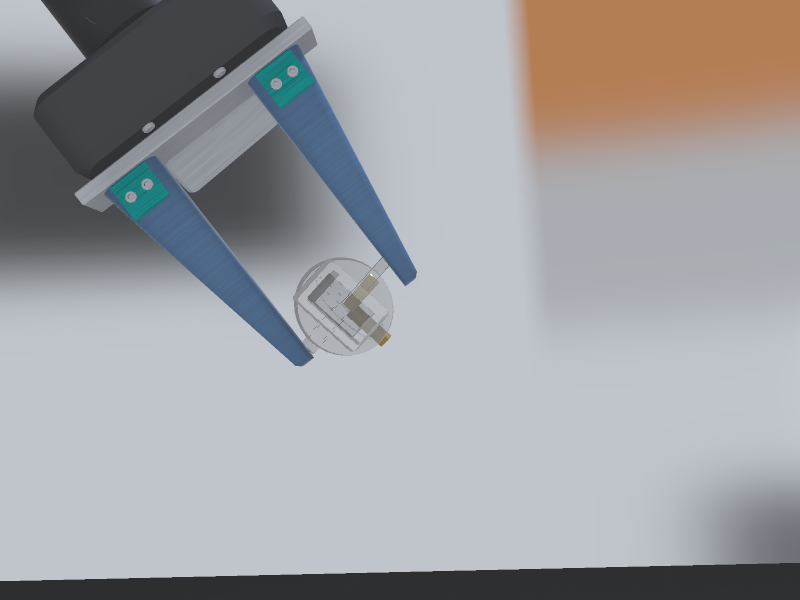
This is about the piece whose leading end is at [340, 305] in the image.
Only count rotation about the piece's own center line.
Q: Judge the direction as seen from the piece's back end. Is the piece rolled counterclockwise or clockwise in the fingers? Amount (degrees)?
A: 10 deg clockwise
